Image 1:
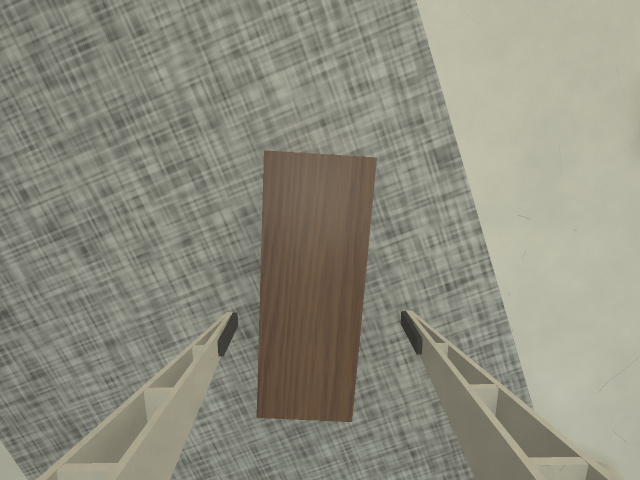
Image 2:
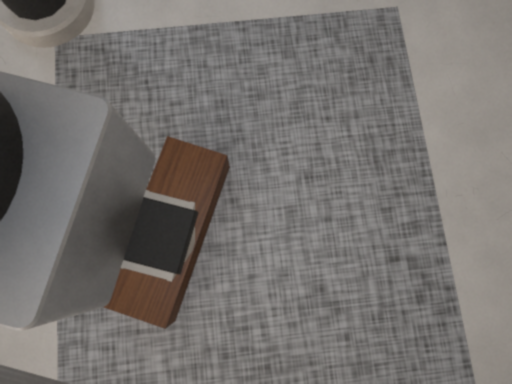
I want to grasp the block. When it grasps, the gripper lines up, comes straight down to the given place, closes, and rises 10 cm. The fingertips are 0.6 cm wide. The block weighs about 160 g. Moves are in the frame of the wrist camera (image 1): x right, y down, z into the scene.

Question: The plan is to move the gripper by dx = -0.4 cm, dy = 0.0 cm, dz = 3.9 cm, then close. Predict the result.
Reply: The fingers miss it, and close on air.

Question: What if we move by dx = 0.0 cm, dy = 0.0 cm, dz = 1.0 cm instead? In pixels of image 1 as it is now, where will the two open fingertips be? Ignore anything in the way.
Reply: (244, 313) and (394, 311)

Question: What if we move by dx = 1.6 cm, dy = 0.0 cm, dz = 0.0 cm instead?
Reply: (279, 318) and (441, 317)

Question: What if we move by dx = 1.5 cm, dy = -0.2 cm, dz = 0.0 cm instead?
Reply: (279, 314) and (441, 313)

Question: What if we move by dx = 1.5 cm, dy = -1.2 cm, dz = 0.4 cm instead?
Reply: (279, 285) and (436, 284)

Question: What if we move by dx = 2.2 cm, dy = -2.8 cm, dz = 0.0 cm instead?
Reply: (298, 244) and (460, 243)

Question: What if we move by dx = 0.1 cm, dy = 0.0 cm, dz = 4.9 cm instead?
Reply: (262, 297) and (381, 296)

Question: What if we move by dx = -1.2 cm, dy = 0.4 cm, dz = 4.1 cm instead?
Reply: (232, 308) and (356, 307)

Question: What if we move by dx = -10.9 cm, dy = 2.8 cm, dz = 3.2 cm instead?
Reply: (19, 363) and (151, 362)
